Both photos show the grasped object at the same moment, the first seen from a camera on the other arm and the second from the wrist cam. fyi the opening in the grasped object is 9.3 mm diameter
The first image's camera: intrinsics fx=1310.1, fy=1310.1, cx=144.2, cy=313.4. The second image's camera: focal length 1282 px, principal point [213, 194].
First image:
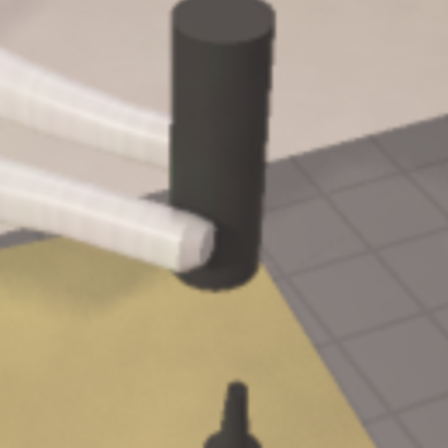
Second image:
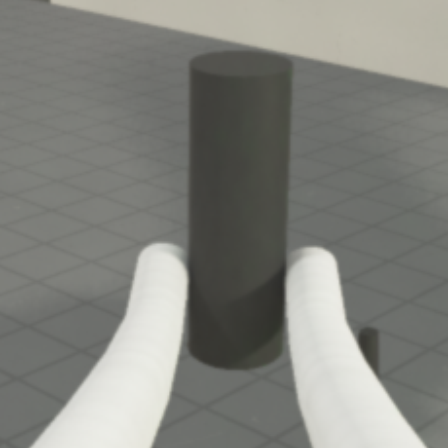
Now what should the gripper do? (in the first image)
Move the grasped object 3.7 mm right and 19.4 mm towards the camera. Then push it straight on.
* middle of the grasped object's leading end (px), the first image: [214, 263]
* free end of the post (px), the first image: [237, 388]
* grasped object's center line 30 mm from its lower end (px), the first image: [221, 55]
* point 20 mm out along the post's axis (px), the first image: [247, 256]
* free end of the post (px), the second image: [368, 331]
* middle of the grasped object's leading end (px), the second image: [235, 348]
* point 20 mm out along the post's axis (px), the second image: [378, 182]
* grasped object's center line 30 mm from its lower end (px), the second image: [240, 106]
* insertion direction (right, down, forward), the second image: [-0.02, 0.94, 0.33]
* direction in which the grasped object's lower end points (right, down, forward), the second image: [-0.01, 0.94, 0.34]
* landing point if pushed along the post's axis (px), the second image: [234, 364]
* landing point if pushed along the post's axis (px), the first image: [213, 276]
